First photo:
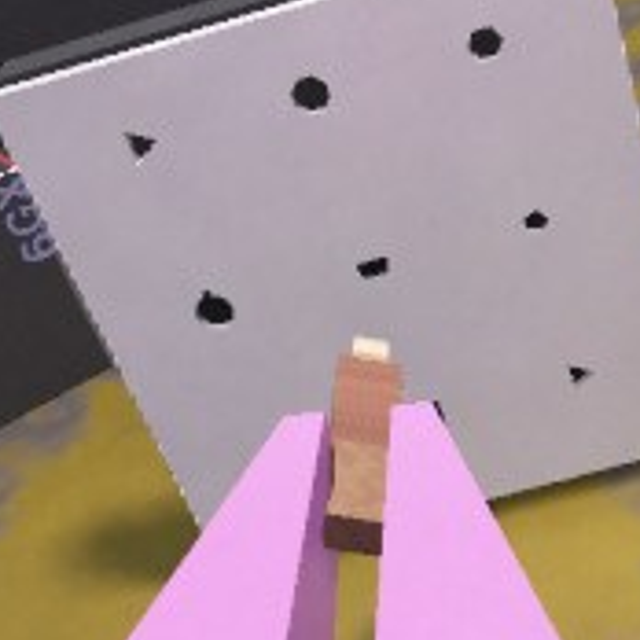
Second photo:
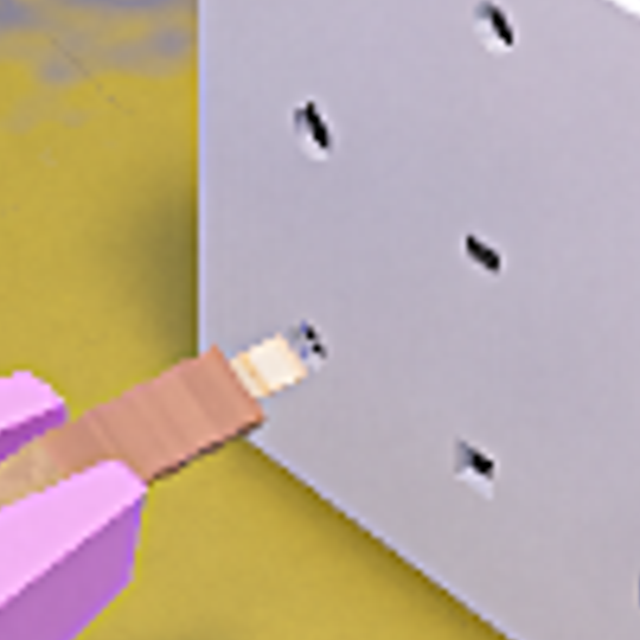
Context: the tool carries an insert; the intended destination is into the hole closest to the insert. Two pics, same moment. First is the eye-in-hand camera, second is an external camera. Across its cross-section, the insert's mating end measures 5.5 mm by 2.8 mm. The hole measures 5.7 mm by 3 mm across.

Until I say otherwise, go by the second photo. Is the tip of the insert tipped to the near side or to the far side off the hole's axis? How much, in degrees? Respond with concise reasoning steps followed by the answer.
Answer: Tip at (290, 358)
30 mm back along its center line: (77, 470)
If it were straight, that would be at (79, 471)
The difference has a component of 1.0 px to the far side
At about 4.38 px/mm, that's 1.0 / 4.38 = 0.2 mm
Its back end leans asin(0.2 / 30) = 0° that way
Answer: 0°
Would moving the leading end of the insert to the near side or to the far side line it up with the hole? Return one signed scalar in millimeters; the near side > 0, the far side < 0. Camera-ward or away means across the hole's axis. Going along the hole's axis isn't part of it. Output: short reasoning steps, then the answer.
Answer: The second photo: tip at (290, 358), hole at (483, 254)
The first photo: tip at (370, 346), hole at (373, 268)
Let g be the gap along the axis, d the offset away from the second photo's camera, and s the offset downward in the second photo
s ≈ 0.0 mm
In the second photo it looks 24.2 mm out along the axis: 0.84 g + 0.54 d = 24.2
In the first photo it looks 12.2 mm out along the axis: 0.42 g + 0.84 d + 0.34 s = 12.2
Solving: g = 28.7 mm, d = 0.2 mm
Answer: 0.2
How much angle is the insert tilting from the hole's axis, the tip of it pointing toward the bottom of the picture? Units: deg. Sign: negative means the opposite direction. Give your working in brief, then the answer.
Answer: Tip at (290, 358)
30 mm back along its center line: (77, 470)
If it were straight, that would be at (79, 471)
The difference has a component of 2.3 px toward the top of the picture
At about 9.25 px/mm, that's 2.3 / 9.25 = 0.2 mm
Its back end leans asin(0.2 / 30) = 0° that way
Answer: 0
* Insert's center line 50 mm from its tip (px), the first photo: (359, 530)
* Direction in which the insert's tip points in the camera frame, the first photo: [-0.07, -0.58, 0.81]
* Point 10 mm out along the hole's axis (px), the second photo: (416, 290)
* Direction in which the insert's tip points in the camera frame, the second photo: [0.78, -0.40, 0.48]
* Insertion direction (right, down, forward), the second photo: [0.77, -0.41, 0.49]
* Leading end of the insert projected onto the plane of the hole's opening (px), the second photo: (482, 255)
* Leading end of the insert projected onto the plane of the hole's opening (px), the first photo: (373, 268)
